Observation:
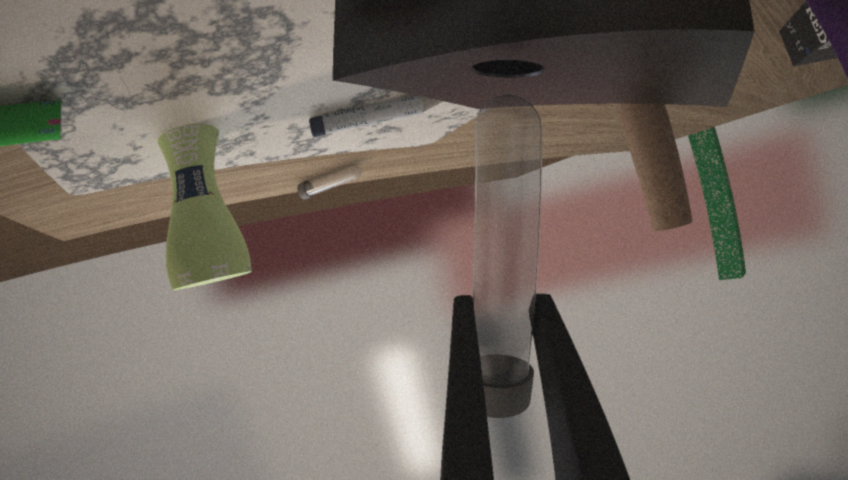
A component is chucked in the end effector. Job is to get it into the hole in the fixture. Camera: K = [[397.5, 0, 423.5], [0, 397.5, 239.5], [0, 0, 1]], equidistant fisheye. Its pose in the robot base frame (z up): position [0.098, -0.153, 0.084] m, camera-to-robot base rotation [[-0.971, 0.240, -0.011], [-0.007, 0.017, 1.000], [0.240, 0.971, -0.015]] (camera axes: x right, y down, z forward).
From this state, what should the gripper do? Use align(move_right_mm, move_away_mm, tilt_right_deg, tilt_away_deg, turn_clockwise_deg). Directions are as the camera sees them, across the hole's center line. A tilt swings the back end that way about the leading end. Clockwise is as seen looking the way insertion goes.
align(0.0, -0.2, 0, 0, 0)
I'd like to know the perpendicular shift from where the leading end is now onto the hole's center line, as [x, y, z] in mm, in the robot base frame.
[0.1, -0.2, 0.0]
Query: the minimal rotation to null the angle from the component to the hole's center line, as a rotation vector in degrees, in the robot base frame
[0, 0, 0]
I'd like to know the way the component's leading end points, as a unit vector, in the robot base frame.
[-0.23, -0.20, -0.95]
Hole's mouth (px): [507, 69]
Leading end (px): [508, 95]
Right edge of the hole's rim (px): [543, 70]
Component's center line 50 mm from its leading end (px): [504, 295]
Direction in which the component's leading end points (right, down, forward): [0.00, -0.98, -0.18]
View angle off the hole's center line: 76 deg
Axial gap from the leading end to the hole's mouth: 0.007 m
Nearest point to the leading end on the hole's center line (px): [508, 95]
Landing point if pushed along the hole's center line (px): [508, 69]
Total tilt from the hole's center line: 0 deg
